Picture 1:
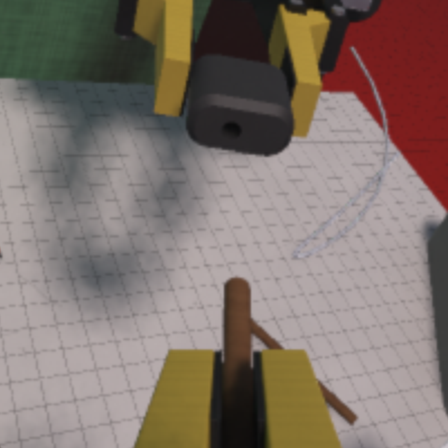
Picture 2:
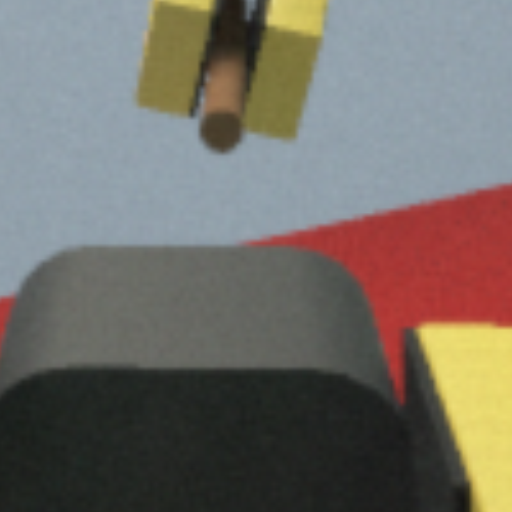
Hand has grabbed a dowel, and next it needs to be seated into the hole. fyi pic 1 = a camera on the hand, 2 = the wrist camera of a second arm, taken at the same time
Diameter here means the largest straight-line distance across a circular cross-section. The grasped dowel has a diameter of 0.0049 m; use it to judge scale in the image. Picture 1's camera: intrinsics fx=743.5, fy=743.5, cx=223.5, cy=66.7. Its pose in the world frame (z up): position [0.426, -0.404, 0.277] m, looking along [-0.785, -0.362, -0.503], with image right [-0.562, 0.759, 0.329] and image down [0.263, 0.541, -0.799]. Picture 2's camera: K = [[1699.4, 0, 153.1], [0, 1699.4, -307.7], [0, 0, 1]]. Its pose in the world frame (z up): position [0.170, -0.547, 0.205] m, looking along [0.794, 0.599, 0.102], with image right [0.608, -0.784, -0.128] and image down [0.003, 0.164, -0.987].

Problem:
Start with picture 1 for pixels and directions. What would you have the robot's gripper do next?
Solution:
Swing the dowel's tail end 3° to the far side, pivoting on its tip. Move the dowel 0.6 mm right and 1.9 mm to the far side. Then guide it straight in.
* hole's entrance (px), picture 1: (231, 130)
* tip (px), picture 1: (237, 287)
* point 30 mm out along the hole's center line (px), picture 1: (235, 201)
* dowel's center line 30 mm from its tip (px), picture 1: (237, 423)
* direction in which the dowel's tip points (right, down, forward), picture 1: [0.01, -0.41, 0.91]
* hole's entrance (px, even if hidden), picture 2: (222, 348)
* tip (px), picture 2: (221, 131)
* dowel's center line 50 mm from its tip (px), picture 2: (230, 27)
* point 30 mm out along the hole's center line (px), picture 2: (216, 226)
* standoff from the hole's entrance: 58.8 mm
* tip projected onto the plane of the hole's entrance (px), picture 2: (235, 327)
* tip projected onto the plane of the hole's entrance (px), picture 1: (228, 124)
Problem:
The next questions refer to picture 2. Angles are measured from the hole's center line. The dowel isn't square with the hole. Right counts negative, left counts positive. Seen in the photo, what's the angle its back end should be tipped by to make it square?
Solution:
3°
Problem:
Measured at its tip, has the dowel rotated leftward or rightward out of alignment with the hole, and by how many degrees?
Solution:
Leftward, 3°
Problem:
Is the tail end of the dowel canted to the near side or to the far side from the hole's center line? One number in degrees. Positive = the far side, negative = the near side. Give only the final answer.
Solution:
-2
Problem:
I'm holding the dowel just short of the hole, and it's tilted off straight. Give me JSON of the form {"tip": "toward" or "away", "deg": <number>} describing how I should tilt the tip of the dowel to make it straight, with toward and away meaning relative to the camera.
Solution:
{"tip": "toward", "deg": 2}
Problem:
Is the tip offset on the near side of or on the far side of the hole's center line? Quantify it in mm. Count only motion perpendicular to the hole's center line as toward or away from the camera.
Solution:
near side, 1.6 mm
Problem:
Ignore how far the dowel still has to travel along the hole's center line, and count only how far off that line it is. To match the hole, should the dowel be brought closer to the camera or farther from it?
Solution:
Farther
